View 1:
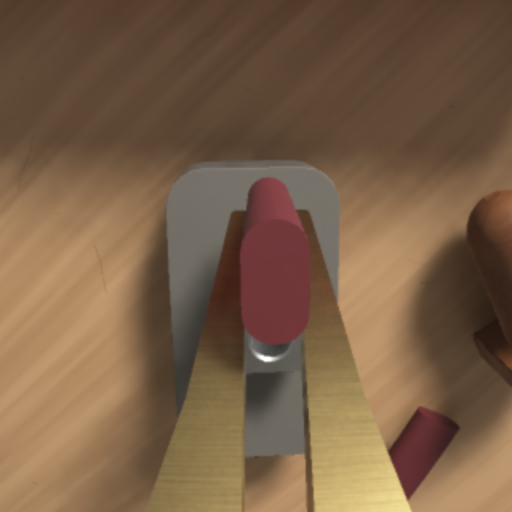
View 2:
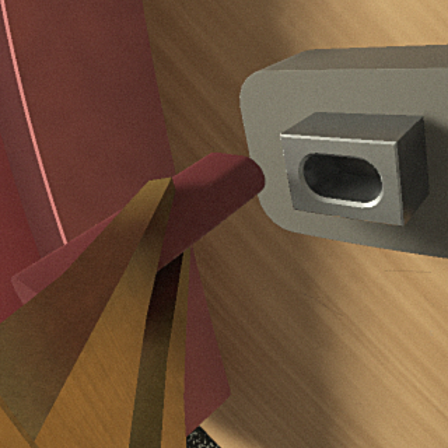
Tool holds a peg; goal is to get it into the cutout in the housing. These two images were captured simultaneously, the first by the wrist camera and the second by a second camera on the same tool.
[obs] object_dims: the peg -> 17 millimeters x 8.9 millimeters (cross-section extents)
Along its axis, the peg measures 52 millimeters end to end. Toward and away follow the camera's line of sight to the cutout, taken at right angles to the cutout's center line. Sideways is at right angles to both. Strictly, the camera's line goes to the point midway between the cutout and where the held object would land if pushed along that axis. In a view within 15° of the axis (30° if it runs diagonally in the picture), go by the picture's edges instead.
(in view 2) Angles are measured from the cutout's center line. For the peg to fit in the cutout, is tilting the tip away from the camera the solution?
Yes
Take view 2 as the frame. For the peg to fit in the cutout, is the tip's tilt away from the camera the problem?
No
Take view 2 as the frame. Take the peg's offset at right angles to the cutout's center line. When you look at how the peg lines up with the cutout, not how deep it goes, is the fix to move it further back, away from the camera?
No
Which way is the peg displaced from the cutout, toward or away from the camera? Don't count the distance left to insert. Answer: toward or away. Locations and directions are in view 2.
away
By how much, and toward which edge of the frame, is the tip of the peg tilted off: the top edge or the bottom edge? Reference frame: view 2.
2° toward the top edge
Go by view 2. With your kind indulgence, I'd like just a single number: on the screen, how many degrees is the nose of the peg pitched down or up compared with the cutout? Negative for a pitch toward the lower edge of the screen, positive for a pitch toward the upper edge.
+2°
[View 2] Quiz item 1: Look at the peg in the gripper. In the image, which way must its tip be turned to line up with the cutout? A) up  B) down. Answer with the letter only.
B
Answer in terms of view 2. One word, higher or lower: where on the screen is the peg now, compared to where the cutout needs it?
higher
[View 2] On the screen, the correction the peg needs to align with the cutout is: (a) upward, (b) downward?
(b) downward
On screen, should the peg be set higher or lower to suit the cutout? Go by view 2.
lower
